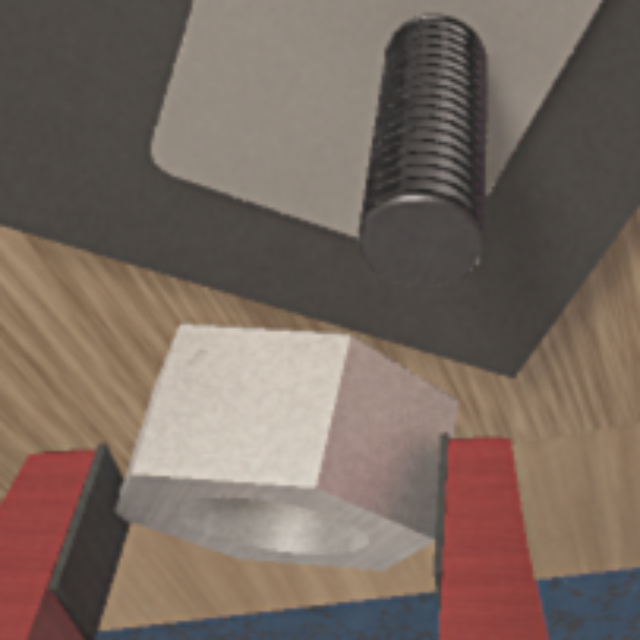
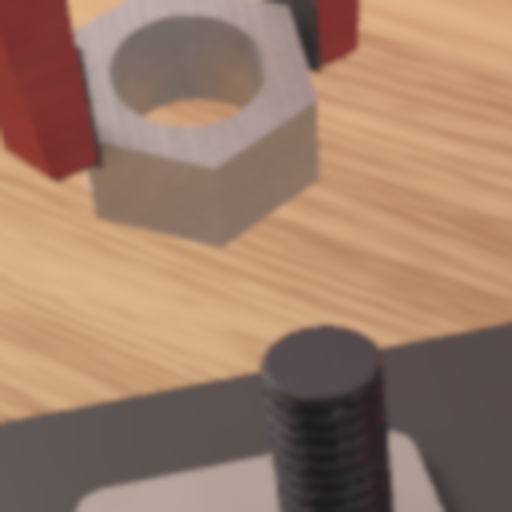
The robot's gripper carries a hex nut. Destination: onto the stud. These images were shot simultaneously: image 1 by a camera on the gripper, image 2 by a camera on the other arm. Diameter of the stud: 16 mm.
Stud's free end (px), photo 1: [421, 245]
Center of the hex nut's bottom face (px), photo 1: [306, 388]
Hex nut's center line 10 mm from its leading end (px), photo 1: [282, 489]
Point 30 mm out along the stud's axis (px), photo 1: [404, 440]
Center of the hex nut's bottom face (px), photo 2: [196, 153]
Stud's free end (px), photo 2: [320, 358]
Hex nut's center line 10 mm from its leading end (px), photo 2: [190, 92]
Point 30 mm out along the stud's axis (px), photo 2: [298, 151]
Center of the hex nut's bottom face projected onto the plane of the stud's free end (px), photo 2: [227, 358]
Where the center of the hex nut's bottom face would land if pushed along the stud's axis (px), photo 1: [341, 193]

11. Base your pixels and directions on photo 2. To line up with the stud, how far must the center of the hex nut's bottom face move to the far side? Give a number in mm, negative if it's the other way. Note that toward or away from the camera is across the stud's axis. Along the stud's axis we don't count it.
-2.3

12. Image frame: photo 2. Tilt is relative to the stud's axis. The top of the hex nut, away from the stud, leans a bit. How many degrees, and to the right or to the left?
2° to the right

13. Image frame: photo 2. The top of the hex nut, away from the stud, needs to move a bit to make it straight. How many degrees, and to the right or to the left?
2° to the left

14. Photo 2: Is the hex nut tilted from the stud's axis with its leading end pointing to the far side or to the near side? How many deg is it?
Far side, 18°

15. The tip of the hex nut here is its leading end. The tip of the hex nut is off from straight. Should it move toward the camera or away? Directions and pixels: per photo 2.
toward
